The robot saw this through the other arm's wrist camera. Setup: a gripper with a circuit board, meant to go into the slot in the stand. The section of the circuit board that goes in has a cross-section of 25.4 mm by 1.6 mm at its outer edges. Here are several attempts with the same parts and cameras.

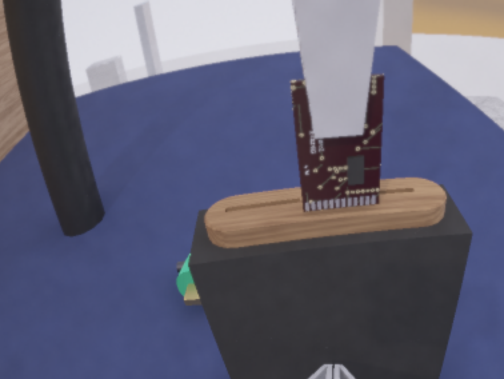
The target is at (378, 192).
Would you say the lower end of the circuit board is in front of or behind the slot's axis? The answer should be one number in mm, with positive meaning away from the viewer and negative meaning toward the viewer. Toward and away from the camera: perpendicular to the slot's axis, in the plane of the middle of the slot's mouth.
-10.6
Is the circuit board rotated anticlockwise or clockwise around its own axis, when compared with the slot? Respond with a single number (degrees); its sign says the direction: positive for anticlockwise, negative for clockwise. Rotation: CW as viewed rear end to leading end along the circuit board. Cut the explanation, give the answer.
0
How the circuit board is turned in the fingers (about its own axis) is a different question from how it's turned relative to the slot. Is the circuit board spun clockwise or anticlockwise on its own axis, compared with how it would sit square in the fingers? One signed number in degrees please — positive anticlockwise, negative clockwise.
0
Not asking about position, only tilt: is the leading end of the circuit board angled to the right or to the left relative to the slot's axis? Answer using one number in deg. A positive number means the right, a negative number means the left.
-1
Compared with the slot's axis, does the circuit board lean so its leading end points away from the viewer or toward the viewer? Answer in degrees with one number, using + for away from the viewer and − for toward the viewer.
+6
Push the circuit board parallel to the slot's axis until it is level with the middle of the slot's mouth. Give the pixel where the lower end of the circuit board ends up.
(341, 208)

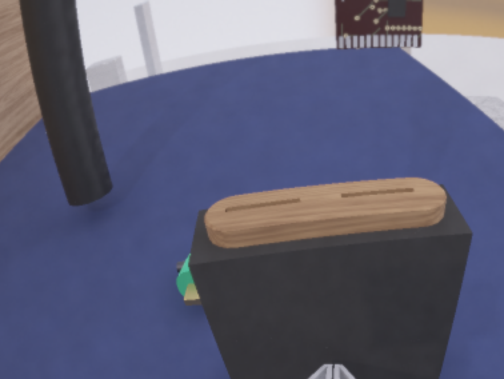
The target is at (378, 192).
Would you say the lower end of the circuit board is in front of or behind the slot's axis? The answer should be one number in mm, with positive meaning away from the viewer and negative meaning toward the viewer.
-0.2
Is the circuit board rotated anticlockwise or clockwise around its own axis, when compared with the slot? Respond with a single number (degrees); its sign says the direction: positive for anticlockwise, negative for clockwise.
0
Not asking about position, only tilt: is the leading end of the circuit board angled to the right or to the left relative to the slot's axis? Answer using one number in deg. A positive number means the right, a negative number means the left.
0
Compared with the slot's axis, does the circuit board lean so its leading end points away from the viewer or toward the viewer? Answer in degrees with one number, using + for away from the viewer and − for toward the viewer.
0
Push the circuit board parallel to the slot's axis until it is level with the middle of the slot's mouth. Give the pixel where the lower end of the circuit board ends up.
(377, 192)

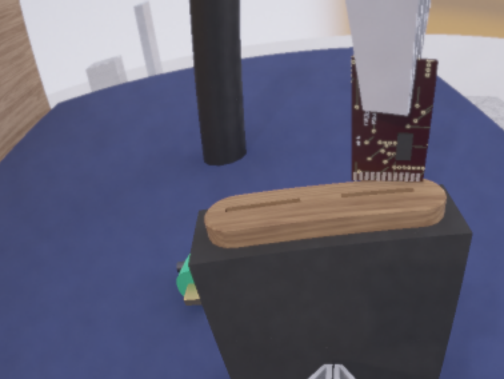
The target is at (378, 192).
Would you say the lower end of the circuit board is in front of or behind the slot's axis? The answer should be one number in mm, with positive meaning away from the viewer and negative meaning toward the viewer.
+2.4
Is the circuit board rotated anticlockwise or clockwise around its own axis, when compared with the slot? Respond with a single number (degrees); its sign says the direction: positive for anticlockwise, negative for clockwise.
-9
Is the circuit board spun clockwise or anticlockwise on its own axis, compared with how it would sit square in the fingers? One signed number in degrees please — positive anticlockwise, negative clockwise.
+17
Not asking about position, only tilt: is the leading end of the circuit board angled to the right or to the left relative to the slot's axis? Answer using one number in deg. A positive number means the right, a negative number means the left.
-2
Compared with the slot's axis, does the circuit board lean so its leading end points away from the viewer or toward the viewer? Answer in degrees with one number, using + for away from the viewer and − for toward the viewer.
+6
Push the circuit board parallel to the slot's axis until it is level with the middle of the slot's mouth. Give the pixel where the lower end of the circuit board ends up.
(386, 189)

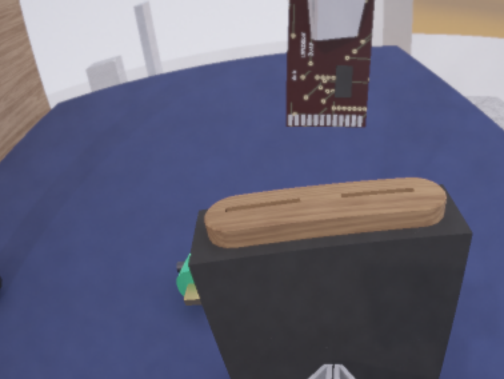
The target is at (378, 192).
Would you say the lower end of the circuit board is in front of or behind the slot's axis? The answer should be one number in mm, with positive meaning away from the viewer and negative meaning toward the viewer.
-1.3
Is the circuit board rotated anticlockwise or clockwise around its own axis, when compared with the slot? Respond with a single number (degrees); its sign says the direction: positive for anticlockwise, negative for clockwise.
-1
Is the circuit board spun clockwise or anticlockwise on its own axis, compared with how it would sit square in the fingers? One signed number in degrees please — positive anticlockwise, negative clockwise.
-26
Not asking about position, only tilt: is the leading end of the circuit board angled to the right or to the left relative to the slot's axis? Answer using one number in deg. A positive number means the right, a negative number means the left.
-5
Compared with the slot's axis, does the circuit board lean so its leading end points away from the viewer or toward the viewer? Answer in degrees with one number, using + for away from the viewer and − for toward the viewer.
-10
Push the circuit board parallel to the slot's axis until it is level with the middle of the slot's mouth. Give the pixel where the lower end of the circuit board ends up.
(329, 194)

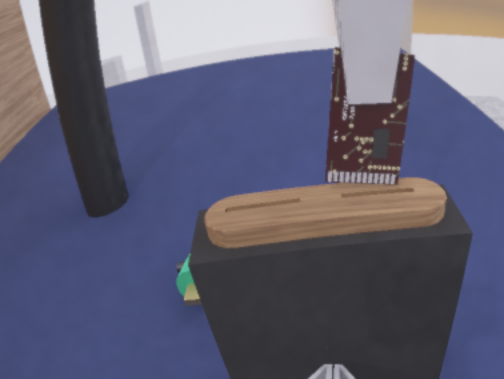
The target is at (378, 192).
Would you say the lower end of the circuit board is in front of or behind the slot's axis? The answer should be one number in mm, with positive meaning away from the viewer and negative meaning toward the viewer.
-0.7
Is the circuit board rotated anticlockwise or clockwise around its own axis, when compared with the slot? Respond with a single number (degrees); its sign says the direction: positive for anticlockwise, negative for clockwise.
-2
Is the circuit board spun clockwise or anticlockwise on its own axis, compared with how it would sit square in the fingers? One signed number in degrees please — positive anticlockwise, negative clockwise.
-1
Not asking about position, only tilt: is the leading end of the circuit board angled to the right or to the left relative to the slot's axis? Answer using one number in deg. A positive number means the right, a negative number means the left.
-5
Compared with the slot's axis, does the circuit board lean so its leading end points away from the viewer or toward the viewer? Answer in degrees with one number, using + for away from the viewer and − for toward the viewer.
-10
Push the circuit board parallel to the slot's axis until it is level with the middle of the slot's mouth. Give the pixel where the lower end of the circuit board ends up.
(361, 193)

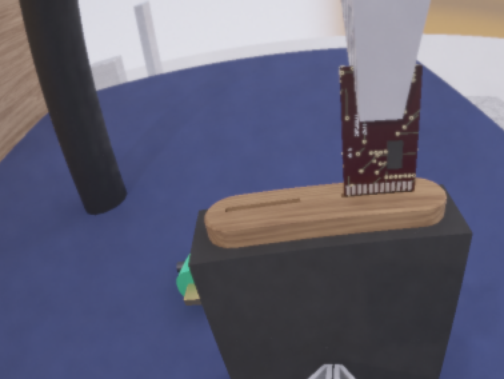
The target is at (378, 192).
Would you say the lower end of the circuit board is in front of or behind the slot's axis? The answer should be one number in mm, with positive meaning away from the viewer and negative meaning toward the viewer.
+0.2
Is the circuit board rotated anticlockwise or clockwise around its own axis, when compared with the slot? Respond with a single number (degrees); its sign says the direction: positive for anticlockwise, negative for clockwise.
0
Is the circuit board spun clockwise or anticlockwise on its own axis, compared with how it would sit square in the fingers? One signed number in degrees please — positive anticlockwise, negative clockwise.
0
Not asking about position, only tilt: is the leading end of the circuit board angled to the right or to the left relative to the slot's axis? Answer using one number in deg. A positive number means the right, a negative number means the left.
0
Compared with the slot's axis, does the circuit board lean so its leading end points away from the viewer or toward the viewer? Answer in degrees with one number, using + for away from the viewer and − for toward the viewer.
0
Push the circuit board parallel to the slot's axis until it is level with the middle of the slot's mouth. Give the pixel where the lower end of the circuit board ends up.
(379, 192)

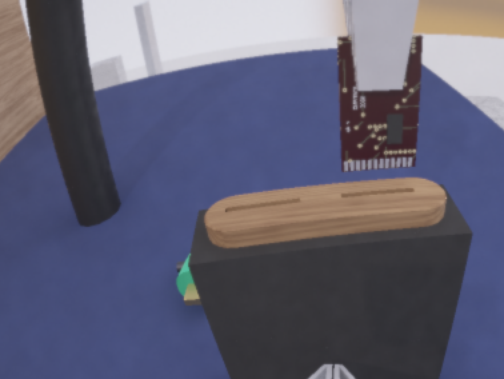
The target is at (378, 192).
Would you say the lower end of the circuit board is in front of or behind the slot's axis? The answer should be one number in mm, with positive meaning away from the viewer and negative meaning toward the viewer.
0.0
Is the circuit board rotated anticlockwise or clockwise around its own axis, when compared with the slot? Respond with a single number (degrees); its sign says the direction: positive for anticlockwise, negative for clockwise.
0
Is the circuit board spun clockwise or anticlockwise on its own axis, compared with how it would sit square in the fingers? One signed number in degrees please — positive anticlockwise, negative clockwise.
0
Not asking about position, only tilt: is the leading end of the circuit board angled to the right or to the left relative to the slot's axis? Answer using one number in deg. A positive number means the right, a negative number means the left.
0
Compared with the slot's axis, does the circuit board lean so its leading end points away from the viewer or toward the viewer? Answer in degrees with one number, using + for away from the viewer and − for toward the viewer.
0
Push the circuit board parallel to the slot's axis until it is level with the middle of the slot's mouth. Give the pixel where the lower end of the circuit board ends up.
(378, 192)

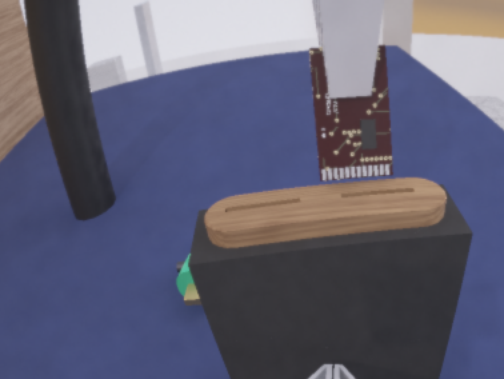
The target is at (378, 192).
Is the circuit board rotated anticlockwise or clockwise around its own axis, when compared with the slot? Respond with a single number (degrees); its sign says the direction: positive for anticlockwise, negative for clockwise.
+1
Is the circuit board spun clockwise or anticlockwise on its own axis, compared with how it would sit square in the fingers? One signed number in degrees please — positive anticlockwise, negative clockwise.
0
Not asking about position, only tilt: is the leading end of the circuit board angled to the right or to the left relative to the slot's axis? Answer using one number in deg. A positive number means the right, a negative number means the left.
+4
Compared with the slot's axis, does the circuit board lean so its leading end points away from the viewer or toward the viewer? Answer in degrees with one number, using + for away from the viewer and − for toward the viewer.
-21
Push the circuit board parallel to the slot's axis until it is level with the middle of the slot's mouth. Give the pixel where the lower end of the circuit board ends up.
(357, 192)
